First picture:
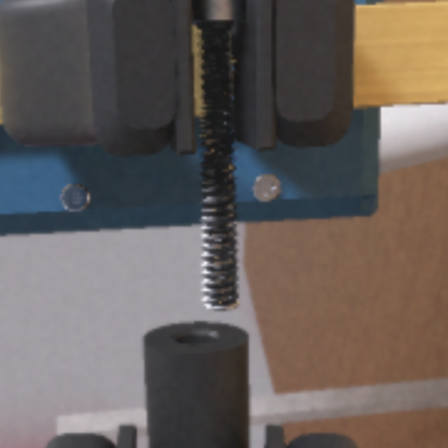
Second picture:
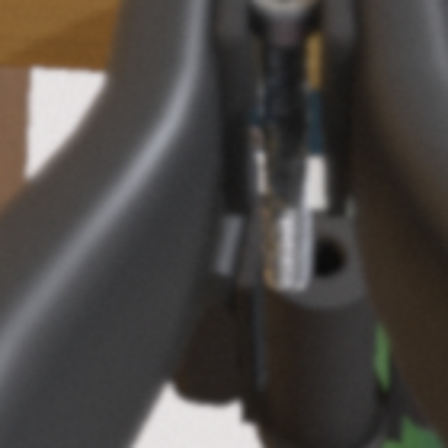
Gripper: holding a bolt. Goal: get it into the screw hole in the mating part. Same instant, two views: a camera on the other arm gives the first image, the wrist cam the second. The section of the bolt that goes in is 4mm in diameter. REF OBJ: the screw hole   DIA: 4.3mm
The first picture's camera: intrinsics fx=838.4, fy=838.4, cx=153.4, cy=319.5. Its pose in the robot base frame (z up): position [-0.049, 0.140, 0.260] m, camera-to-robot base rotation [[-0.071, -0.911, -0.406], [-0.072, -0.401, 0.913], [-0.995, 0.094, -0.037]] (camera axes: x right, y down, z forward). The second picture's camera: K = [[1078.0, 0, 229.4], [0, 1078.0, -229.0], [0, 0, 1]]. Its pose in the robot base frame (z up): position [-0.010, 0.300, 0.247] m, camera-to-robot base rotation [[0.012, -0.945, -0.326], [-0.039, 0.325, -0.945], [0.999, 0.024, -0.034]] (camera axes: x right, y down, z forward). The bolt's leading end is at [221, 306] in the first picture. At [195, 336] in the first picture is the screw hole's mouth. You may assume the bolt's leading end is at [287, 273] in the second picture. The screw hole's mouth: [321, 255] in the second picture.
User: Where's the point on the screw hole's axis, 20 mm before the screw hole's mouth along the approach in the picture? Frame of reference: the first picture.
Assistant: [189, 140]

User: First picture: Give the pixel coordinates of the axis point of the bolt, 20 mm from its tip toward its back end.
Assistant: [217, 115]

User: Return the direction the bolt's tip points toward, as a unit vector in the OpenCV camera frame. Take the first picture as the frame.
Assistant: [0.04, 0.96, 0.28]

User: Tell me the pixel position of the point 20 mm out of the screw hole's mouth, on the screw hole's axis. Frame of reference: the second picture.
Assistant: [323, 92]

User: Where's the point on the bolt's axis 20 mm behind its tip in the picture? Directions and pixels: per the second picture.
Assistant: [285, 105]

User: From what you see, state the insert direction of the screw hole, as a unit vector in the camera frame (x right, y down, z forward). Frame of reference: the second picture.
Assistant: [0.03, 0.89, 0.45]

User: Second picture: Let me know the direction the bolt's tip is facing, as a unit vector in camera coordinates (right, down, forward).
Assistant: [0.03, 0.89, 0.45]

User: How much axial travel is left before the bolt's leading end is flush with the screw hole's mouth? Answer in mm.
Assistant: 2 mm

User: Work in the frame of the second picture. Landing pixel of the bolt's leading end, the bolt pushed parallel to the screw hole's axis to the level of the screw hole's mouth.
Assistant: [287, 289]

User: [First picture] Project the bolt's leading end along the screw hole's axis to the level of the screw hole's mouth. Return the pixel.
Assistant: [221, 324]

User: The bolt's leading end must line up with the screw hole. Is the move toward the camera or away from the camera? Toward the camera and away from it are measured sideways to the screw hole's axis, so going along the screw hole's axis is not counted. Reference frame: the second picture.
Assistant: away

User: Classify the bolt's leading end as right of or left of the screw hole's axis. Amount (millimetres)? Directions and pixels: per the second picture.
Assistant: 3 mm left

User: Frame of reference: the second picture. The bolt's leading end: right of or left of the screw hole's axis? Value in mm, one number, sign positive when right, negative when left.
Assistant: -3
